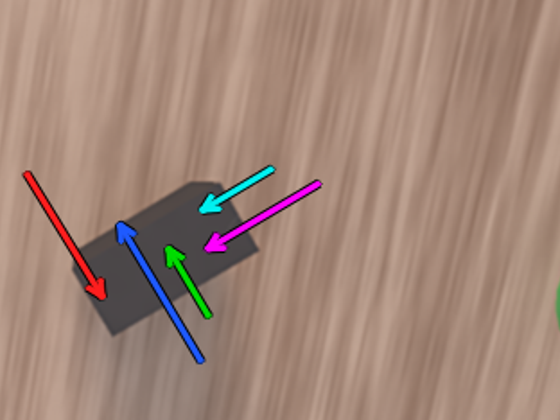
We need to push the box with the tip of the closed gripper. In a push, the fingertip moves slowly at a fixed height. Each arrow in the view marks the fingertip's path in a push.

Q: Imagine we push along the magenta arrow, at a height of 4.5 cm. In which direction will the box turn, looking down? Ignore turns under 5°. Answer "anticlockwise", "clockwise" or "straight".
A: clockwise
